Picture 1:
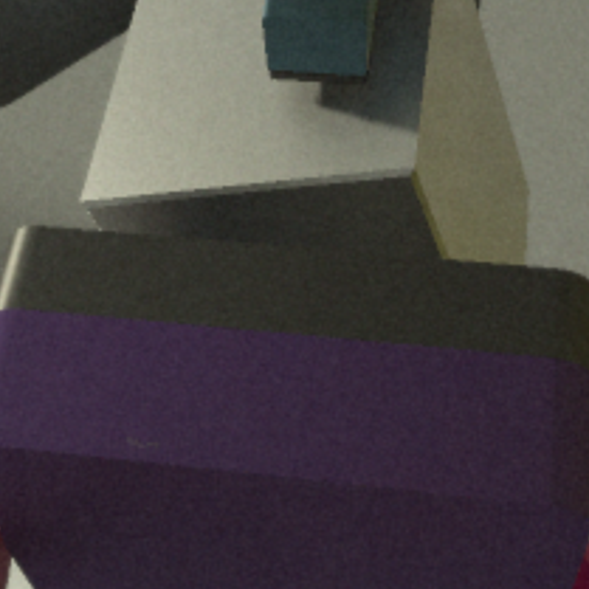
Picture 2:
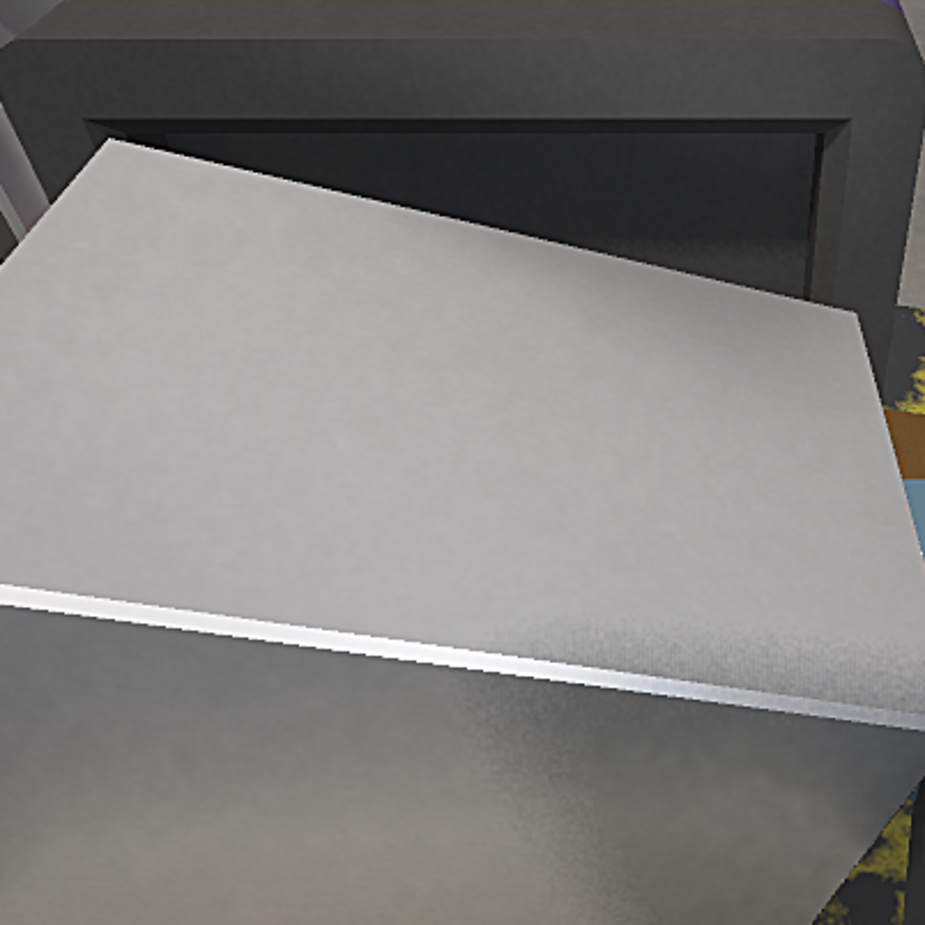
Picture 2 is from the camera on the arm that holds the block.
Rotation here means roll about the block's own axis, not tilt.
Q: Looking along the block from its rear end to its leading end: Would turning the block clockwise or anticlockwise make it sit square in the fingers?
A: Anticlockwise

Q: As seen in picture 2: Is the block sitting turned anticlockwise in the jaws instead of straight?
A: No

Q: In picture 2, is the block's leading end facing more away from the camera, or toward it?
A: Away
